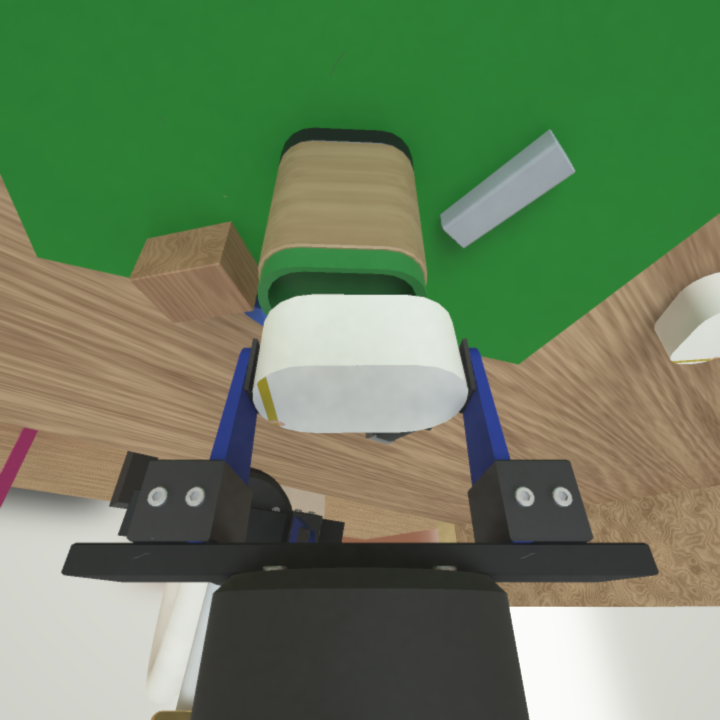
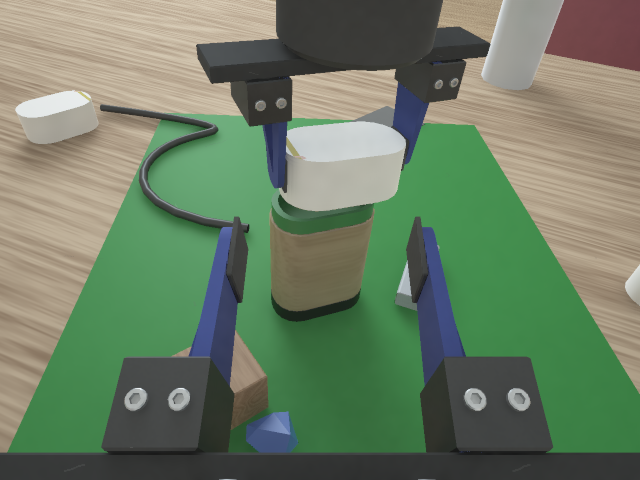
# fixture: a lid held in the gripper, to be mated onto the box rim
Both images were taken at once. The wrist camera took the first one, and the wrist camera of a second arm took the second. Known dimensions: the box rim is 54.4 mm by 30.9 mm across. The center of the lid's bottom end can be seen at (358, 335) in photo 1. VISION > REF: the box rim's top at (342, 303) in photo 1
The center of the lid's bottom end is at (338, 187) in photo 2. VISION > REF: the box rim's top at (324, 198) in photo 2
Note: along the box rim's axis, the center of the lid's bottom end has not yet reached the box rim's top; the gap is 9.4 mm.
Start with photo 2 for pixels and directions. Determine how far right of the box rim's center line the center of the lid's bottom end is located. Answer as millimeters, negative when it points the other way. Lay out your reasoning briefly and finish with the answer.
Leading end at (338, 187), box rim at (324, 198)
Gap along the axis ≈ 9.4 mm
Pushed straight on, it lands at (337, 201)
Its miss has a component of 13.6 px right
Scale that way ≈ 1.94 px/mm
Offset = 13.6 / 1.94 = 7.0 mm
Final answer: 7.0

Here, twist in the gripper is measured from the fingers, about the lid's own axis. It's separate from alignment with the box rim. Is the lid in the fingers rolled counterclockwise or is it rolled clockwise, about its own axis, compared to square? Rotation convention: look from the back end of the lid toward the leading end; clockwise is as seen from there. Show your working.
Across its leading end, its midline runs from (281, 195) to (391, 179)
Square in the fingers, that would run from (281, 196) to (390, 178)
So it's rolled about 2° clockwise
Final answer: clockwise

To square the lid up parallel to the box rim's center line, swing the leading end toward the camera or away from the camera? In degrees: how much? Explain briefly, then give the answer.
Leading end at (338, 187)
20 mm back along its center line: (342, 150)
If it were straight, that would be at (342, 152)
The difference has a component of 1.7 px away from the camera
At about 1.11 px/mm, that's 1.7 / 1.11 = 1.5 mm
Its back end leans asin(1.5 / 20) = 4° that way, so its leading end points toward the camera
Final answer: away, 4°

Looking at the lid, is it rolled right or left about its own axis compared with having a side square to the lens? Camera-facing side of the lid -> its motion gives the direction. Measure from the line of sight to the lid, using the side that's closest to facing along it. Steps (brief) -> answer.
Across its leading end, its midline runs from (281, 195) to (391, 179)
Square to the camera, that would run from (279, 181) to (398, 192)
So it's rolled about 25° right
Final answer: right

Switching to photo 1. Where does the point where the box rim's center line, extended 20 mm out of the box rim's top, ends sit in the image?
(340, 354)

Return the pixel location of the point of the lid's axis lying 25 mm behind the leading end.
(360, 402)

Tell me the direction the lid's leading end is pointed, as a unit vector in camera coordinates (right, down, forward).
[-0.03, -0.80, 0.60]

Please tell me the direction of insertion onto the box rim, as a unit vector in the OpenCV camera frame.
[0.00, -0.84, 0.54]

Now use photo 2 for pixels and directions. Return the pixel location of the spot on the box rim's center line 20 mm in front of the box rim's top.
(326, 165)

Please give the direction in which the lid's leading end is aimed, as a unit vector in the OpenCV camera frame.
[-0.07, 0.79, 0.61]

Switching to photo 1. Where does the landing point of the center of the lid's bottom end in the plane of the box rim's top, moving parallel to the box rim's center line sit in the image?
(358, 313)
